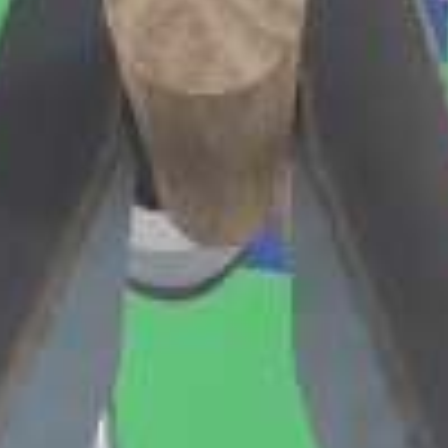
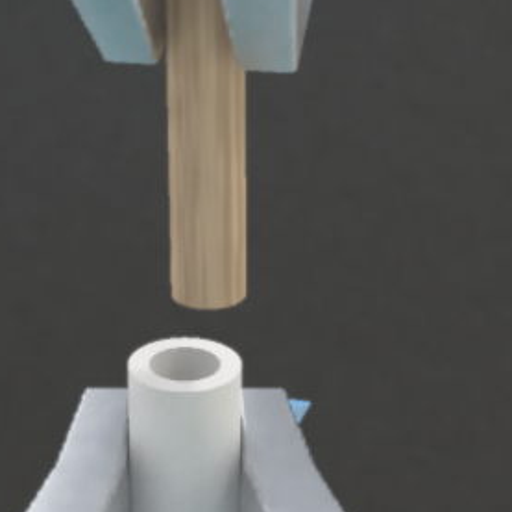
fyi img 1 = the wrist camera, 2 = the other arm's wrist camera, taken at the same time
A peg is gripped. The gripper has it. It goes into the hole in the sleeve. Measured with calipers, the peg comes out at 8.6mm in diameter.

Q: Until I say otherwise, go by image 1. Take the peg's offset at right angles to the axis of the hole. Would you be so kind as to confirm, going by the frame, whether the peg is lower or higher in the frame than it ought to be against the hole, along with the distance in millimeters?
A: Lower, 3.6 mm

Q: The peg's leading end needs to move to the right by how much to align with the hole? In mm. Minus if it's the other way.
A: -3.9

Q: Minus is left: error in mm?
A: 3.9 mm

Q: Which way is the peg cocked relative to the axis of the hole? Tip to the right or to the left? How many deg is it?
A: right, 1.0 degrees
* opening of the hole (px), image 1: [165, 147]
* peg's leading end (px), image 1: [221, 181]
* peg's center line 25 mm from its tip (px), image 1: [216, 131]
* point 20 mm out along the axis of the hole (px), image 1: [161, 107]
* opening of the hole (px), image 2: [184, 363]
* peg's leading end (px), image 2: [208, 293]
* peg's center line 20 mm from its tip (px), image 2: [206, 127]
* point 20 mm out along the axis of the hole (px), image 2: [184, 209]
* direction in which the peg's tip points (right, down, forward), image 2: [0.02, 0.97, 0.24]
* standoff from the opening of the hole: 11.2 mm
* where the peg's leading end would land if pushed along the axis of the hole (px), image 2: [208, 381]
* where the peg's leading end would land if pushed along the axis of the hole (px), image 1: [220, 199]
